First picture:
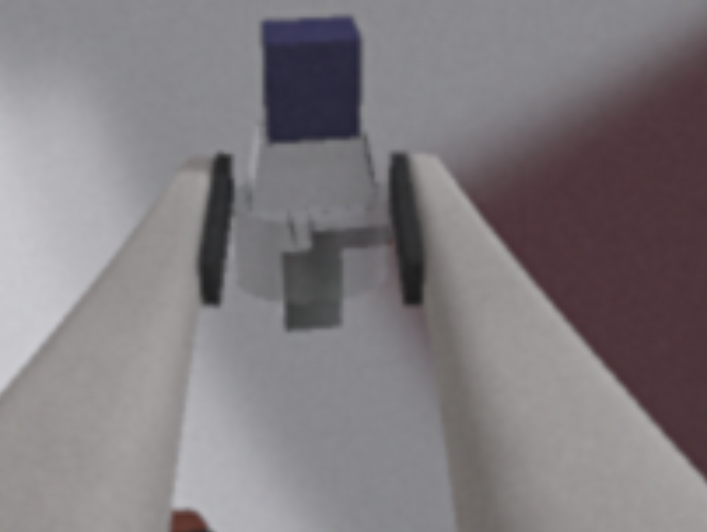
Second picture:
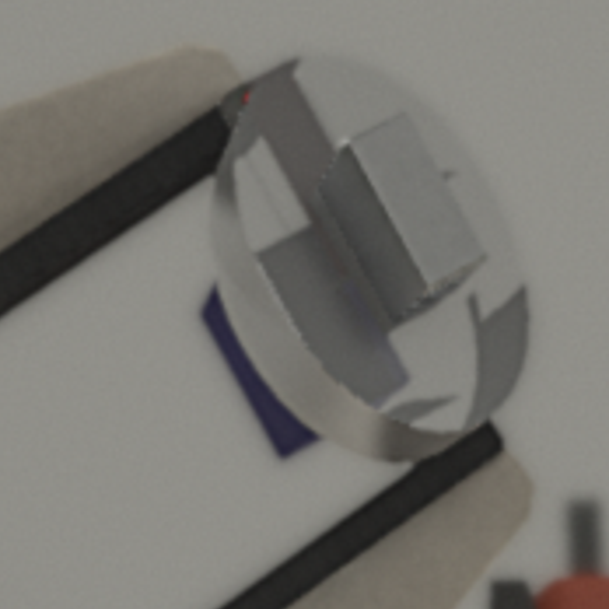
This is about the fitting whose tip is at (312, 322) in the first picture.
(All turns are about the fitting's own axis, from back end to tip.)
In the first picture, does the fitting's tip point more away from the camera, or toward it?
away
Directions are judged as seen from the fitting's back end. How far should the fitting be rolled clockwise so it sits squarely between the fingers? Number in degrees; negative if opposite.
7
